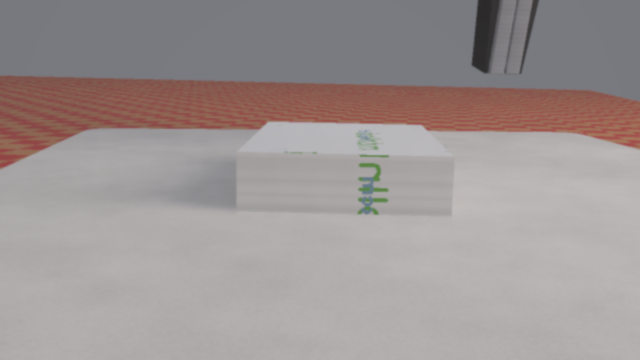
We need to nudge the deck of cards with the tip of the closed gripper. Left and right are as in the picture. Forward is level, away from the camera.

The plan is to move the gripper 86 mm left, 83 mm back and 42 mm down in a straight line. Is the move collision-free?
No.
